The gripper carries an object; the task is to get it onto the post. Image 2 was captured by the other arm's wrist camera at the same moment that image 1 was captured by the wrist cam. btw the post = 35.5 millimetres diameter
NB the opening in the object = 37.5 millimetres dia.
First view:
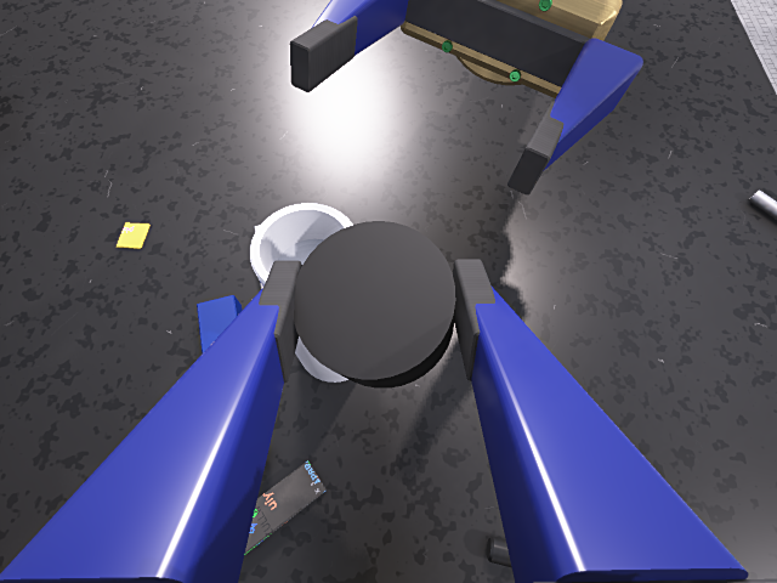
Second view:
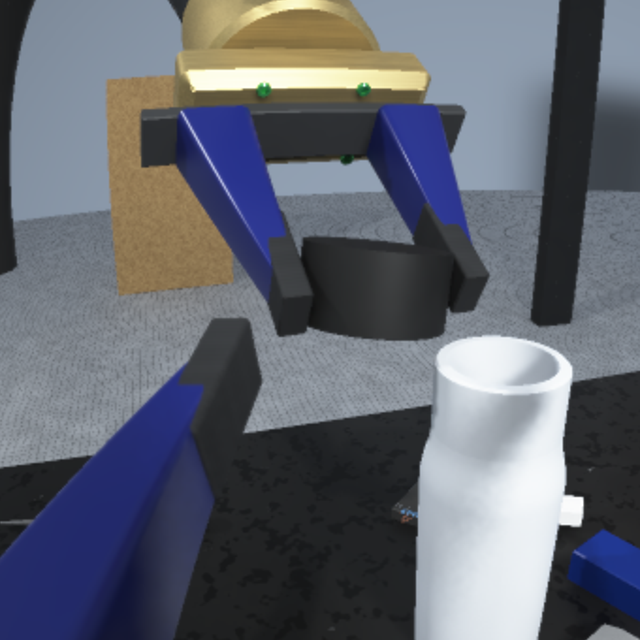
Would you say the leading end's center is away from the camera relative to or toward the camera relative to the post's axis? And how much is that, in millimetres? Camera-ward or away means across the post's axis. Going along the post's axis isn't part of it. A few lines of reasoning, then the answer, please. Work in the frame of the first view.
The first view: leading end at x=384, y=317, post at x=304, y=246
The second view: leading end at x=370, y=323, post at x=503, y=360
Let g be the gap along the axis, d the offset away from the first view's camera, and s the offset to the right in the first view
s ≈ 19.7 mm
In the first view it looks -26.1 mm out along the axis: 0.55 g + 0.83 d - 0.11 s = -26.1
In the second view it looks 6.6 mm out along the axis: 0.92 g - 0.27 d - 0.29 s = 6.6
Solving: g = 4.1 mm, d = -31.6 mm
Final answer: toward, 31.6 mm
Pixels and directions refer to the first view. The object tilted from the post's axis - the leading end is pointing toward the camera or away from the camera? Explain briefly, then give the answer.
Leading end at x=384, y=317
20 mm back along its center line: x=372, y=296
If it were straight, that would be at x=384, y=287
The difference has a component of 6.8 px toward the camera
At about 3.68 px/mm, that's 6.8 / 3.68 = 1.8 mm
Its top leans asin(1.8 / 20) = 5° that way, so its leading end points away from the camera
Final answer: away
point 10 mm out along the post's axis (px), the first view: x=298, y=228
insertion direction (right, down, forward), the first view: [-0.01, 0.43, 0.90]
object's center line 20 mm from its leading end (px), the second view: x=378, y=249
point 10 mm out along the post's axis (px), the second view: x=507, y=324
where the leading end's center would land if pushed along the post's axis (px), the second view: x=370, y=337
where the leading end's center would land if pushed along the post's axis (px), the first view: x=384, y=322
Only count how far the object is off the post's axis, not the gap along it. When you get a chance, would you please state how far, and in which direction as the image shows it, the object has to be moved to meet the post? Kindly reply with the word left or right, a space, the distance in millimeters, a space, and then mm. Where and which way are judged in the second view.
right 35.4 mm
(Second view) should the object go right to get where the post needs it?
yes
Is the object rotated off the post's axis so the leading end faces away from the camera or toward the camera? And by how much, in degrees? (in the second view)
toward, 10°
